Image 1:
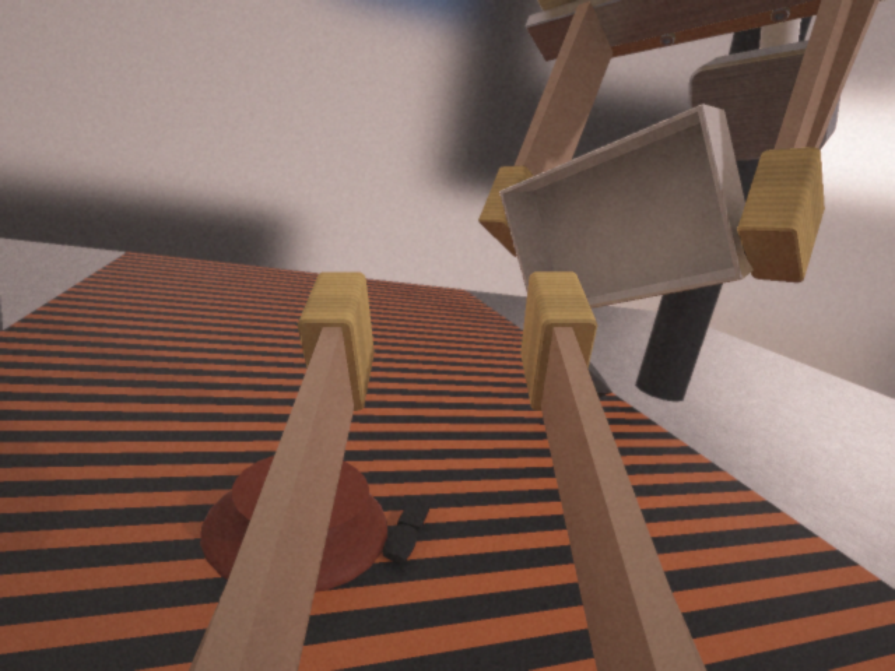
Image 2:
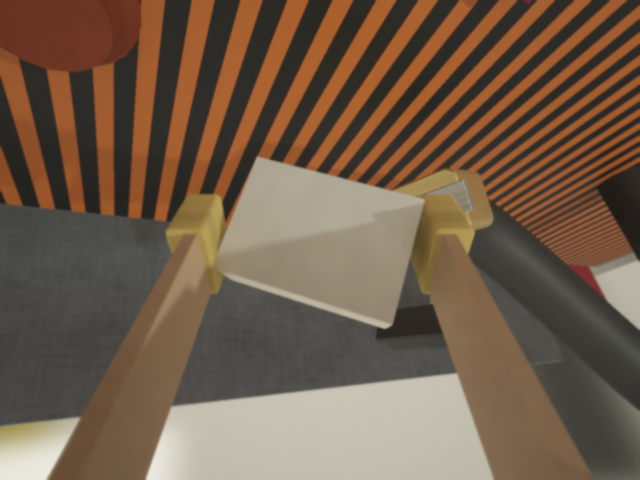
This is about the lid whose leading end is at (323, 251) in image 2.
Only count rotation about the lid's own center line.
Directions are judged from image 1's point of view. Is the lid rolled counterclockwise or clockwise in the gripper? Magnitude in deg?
18° counterclockwise
